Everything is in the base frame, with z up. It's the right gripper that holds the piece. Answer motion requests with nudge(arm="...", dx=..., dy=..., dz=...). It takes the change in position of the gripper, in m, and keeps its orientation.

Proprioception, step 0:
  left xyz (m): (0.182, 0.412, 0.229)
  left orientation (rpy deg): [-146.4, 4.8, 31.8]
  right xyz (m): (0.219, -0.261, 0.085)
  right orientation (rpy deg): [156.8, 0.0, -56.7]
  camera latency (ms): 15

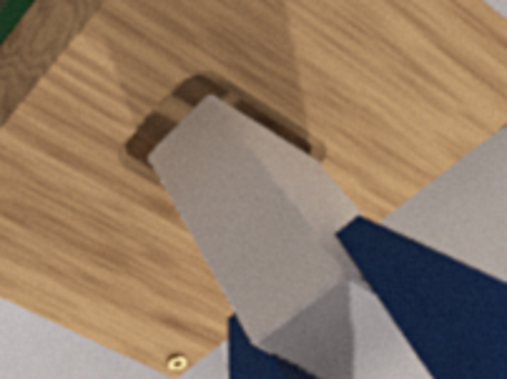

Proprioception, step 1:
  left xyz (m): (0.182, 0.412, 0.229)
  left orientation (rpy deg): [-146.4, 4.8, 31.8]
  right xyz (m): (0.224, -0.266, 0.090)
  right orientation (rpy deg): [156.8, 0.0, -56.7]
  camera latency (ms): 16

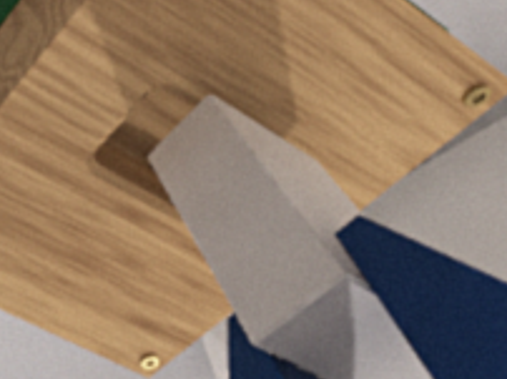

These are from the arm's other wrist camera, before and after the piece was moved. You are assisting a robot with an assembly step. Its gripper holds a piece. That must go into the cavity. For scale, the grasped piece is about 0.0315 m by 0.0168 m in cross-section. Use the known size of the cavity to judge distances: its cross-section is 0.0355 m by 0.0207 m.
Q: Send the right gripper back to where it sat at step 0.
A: nudge(arm="right", dx=-0.005, dy=0.005, dz=-0.005)
